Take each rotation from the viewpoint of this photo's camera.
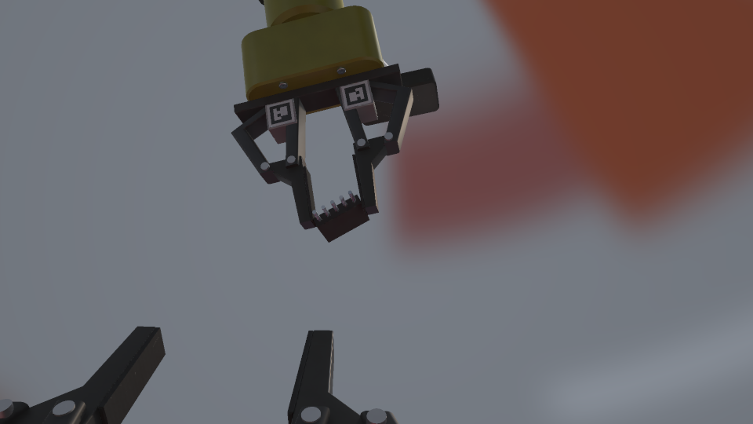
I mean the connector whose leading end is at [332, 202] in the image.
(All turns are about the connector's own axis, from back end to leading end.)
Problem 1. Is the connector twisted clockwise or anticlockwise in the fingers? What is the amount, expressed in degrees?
anticlockwise, 17 degrees

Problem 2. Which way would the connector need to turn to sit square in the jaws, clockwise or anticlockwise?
clockwise
